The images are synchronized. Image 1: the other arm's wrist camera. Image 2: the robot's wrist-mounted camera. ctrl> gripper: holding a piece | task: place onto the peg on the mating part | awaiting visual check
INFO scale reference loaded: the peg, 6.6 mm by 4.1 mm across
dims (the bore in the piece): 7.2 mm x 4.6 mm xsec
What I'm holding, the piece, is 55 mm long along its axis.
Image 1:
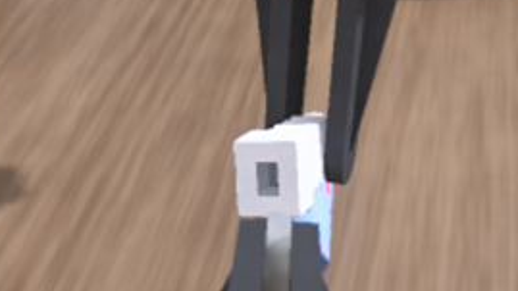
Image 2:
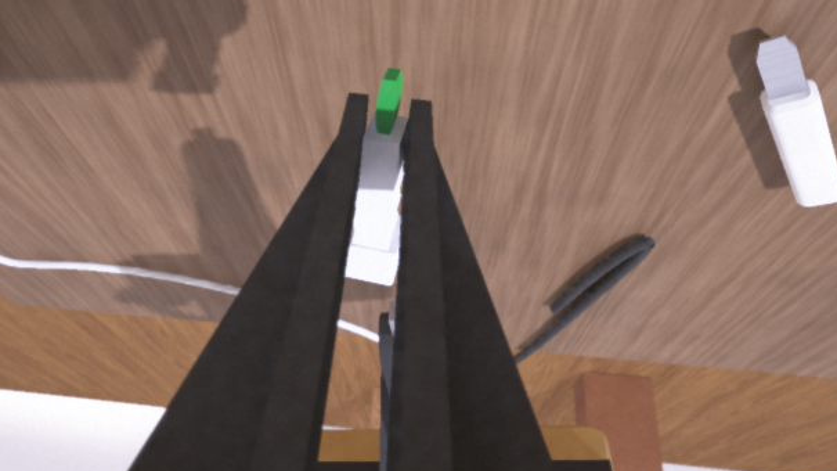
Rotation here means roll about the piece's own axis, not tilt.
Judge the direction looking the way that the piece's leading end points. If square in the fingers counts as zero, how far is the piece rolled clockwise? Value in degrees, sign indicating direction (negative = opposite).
8
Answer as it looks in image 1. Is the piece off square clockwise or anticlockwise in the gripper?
anticlockwise
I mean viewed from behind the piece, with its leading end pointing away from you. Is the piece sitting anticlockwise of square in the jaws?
no
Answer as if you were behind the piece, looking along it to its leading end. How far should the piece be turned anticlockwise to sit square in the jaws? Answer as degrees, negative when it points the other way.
8
